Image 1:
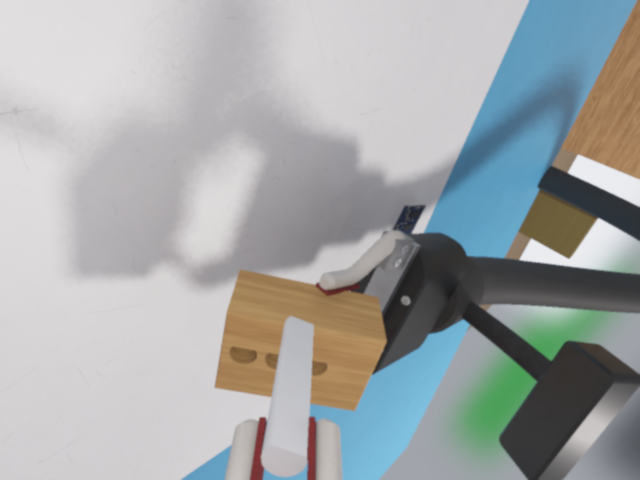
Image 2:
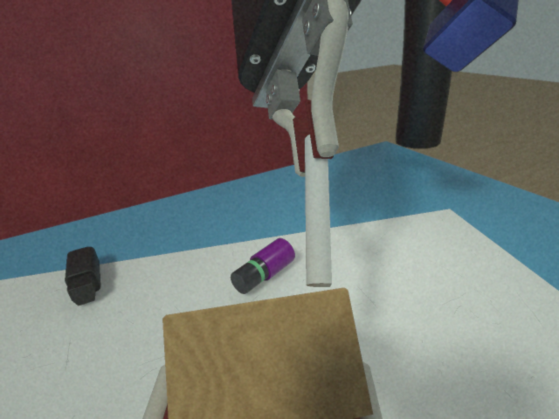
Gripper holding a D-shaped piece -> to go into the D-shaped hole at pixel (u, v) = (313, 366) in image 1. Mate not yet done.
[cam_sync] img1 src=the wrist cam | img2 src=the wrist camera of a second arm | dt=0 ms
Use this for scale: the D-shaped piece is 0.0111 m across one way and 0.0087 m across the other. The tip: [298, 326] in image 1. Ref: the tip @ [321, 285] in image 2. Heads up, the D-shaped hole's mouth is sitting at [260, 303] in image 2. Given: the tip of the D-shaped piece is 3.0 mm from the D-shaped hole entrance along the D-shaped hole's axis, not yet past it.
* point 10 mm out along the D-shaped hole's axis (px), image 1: [313, 386]
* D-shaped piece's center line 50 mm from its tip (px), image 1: [287, 432]
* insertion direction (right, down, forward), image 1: [0.01, -0.51, 0.86]
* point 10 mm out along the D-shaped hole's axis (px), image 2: [256, 270]
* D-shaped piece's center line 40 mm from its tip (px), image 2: [319, 181]
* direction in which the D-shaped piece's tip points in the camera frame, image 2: [-0.02, 0.94, -0.33]
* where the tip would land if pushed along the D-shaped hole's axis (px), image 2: [323, 294]
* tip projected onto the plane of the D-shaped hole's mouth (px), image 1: [299, 321]

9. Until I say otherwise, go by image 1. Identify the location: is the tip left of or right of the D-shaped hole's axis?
left

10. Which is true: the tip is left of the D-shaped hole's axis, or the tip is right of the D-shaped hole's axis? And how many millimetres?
left, 7 mm

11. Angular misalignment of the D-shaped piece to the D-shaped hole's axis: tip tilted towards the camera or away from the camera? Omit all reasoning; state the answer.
away

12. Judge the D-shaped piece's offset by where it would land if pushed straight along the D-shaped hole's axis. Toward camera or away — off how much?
24 mm toward the camera.

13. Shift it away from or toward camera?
Away

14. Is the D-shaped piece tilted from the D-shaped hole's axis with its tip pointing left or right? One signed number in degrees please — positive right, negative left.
0.8

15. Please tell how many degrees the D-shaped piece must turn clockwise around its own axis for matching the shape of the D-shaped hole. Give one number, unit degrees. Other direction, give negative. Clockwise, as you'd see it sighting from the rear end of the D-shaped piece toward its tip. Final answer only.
-9.9

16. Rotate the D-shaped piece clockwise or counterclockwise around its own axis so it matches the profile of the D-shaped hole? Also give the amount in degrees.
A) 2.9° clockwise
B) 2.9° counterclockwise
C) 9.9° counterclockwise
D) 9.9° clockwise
C
